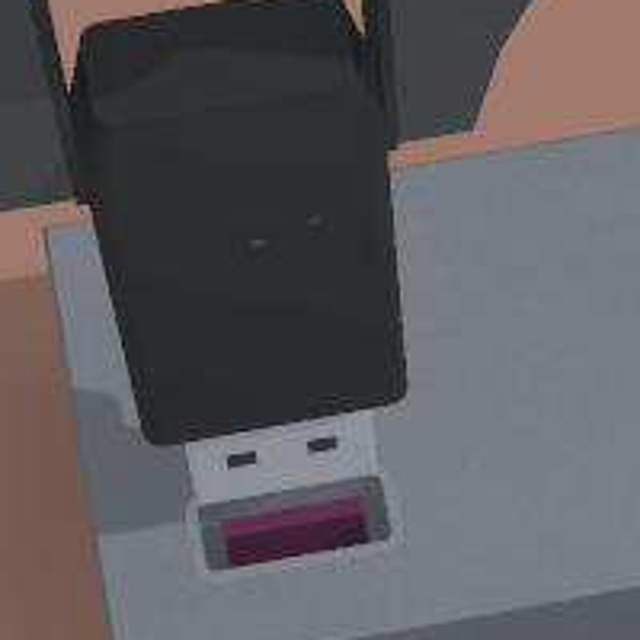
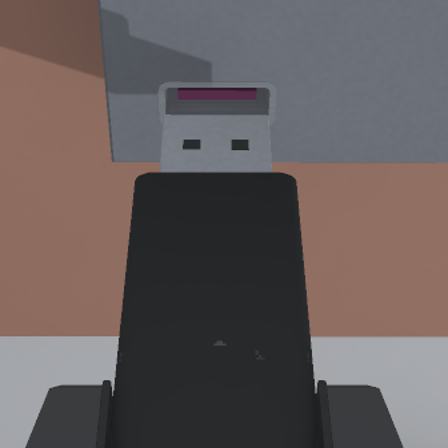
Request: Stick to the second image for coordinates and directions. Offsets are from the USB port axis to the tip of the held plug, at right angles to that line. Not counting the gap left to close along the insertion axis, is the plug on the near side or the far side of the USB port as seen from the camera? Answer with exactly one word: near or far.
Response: near
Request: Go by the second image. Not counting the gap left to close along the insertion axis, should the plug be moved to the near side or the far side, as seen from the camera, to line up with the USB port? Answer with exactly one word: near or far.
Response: far
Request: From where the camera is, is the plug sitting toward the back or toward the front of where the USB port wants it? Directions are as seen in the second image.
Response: front
